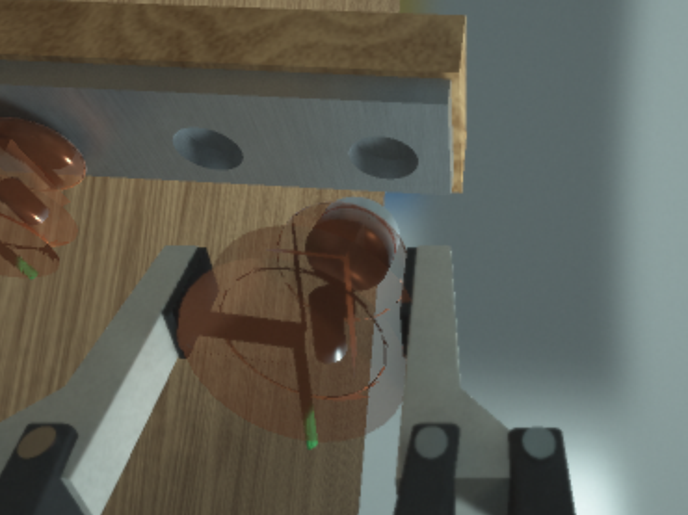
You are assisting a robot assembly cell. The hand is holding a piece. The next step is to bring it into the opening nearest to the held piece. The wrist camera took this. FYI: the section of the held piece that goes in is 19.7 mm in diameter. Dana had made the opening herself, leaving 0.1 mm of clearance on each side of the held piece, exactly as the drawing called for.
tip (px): (361, 230)
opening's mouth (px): (383, 158)
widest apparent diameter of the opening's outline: 70 px
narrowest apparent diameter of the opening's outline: 41 px
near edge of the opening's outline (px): (388, 137)
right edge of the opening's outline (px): (418, 165)
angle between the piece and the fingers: 12°
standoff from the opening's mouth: 28.7 mm
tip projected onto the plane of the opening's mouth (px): (380, 138)
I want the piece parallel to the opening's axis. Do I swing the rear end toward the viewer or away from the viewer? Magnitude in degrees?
away, 23°
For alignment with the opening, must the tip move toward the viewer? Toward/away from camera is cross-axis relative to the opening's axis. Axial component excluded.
no
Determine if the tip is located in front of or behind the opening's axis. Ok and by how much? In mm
in front, 9.0 mm
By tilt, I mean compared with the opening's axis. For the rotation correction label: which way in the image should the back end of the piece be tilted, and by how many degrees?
Right, 11°
